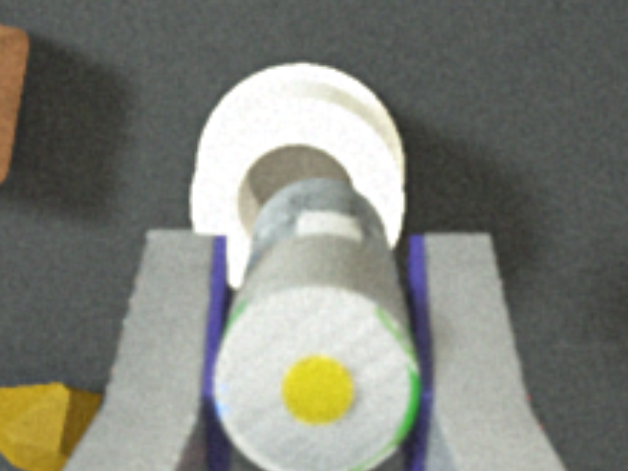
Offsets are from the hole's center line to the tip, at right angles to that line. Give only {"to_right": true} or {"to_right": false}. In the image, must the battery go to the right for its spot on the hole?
{"to_right": false}
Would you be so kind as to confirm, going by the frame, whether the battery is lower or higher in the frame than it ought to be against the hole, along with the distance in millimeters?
Higher, 1 mm
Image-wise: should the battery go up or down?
Down
